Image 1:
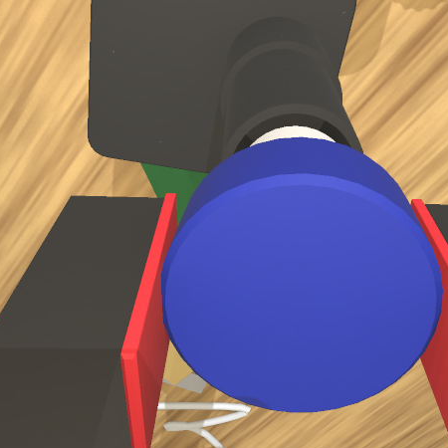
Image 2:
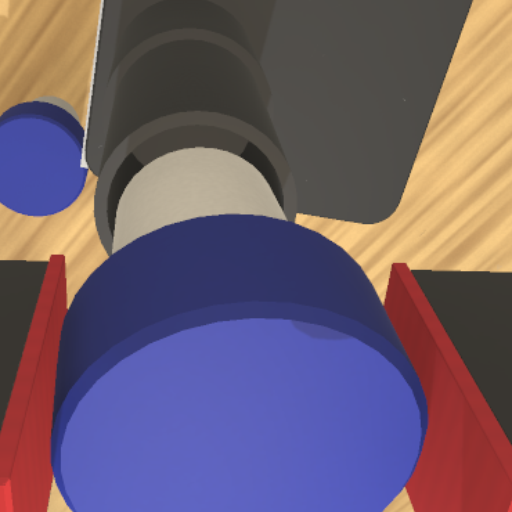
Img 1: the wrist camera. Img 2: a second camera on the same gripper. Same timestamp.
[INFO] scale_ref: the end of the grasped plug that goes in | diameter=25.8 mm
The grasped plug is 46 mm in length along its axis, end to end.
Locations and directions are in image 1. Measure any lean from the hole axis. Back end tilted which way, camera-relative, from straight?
Toward the camera.
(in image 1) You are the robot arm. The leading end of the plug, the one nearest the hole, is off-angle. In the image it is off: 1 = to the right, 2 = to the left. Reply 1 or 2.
1
